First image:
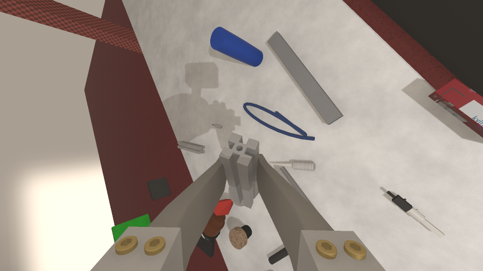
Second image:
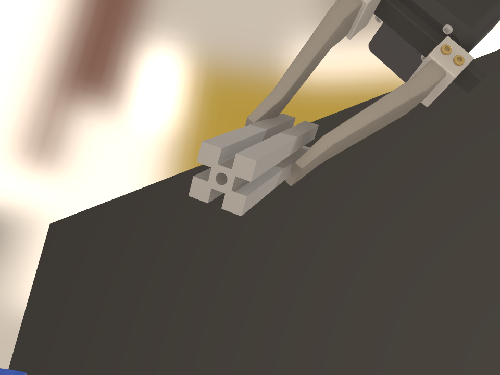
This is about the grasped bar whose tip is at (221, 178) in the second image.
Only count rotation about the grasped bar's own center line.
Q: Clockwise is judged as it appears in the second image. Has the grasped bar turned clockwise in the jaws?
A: no
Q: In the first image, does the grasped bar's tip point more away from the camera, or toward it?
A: away
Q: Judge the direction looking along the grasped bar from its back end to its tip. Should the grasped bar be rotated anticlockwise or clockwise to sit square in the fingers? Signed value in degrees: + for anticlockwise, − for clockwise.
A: 23
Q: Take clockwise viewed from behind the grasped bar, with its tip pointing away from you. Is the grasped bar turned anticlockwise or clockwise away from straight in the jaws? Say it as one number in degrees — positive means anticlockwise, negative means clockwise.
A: -23
